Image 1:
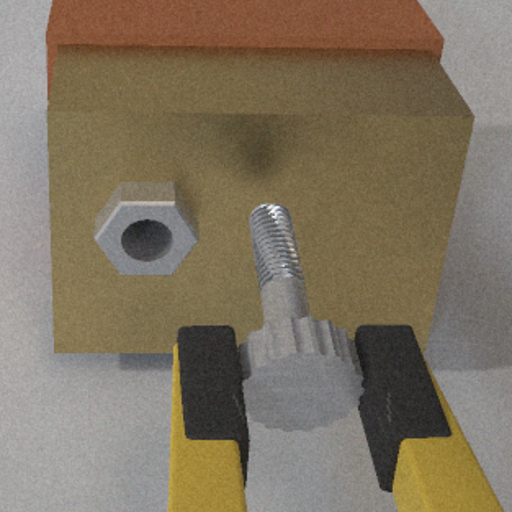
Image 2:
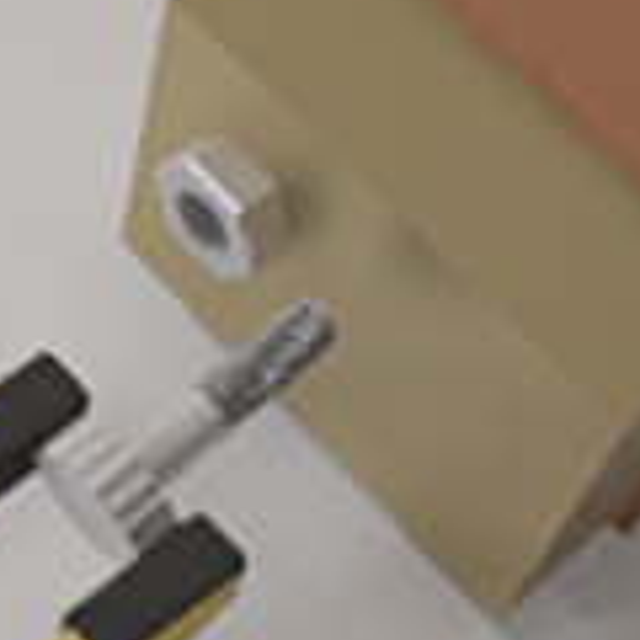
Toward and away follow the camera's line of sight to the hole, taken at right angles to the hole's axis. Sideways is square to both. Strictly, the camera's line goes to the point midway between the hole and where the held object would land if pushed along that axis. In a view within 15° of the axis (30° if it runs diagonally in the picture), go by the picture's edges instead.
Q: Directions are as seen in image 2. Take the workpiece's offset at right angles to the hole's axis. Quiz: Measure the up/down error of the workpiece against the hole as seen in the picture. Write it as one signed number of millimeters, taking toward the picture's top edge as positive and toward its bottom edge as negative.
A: -14.3 mm
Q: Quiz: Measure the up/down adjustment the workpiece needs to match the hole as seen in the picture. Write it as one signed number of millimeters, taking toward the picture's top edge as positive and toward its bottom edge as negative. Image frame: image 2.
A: +14.3 mm
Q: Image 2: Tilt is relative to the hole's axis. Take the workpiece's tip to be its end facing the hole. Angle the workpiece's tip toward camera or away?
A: away
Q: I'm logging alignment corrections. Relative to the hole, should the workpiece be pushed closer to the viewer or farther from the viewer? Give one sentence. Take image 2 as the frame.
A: It should be pushed farther from the viewer.
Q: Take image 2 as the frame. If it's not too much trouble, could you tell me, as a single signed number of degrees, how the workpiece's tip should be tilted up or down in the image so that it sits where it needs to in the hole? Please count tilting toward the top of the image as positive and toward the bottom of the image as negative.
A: -2°
